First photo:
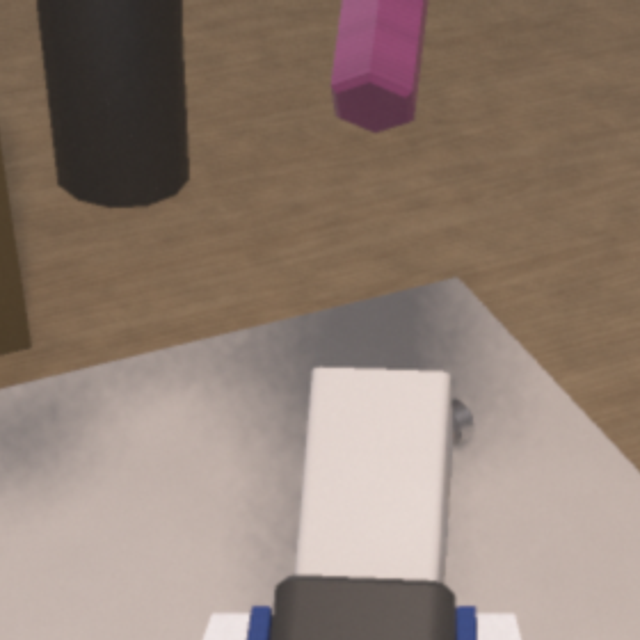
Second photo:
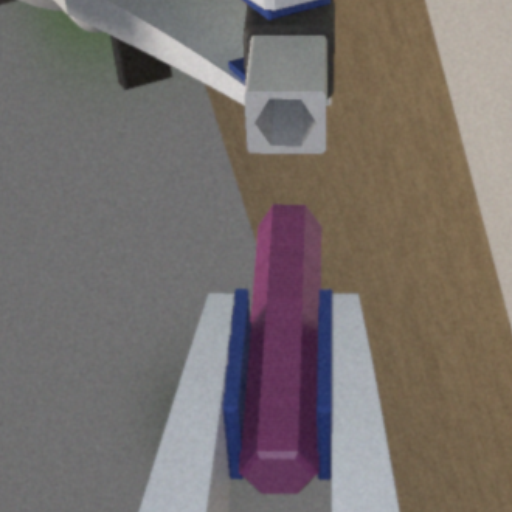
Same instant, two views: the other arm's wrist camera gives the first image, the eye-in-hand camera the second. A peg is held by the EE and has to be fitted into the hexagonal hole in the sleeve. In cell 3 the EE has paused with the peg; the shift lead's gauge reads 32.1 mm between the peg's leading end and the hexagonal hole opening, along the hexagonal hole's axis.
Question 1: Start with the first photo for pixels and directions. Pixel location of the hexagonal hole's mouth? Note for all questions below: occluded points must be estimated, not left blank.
(385, 404)
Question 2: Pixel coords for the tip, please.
(372, 108)
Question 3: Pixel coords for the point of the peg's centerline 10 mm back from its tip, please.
(383, 21)
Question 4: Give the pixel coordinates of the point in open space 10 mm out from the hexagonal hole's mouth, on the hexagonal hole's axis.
(392, 304)
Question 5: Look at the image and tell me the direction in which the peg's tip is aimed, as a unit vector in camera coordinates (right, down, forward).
[-0.10, 0.96, -0.27]
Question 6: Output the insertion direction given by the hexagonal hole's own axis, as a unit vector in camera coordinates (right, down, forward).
[-0.06, 0.96, -0.28]
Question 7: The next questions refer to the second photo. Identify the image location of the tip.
(289, 223)
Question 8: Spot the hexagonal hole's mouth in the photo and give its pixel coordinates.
(285, 123)
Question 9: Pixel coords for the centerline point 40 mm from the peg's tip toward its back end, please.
(279, 446)
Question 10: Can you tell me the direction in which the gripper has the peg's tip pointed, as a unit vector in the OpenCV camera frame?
[0.01, -0.72, 0.69]
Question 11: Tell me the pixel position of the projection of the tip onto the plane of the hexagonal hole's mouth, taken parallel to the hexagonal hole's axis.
(296, 104)
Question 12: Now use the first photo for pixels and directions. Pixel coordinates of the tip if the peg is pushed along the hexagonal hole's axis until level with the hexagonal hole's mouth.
(348, 412)
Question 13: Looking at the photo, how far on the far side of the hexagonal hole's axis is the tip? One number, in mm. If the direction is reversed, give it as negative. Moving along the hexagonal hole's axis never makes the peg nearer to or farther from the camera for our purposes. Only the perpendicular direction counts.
2
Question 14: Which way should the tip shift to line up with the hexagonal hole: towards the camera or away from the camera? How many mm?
Towards, 2 mm
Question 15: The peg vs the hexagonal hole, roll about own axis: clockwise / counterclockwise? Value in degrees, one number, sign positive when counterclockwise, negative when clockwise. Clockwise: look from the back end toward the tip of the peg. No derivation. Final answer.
0.0
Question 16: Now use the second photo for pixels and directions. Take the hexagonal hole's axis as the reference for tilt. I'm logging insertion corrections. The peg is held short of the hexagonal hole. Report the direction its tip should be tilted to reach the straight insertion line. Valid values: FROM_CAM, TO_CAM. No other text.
FROM_CAM
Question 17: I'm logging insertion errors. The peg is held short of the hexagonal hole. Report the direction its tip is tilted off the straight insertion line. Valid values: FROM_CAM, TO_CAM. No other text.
TO_CAM
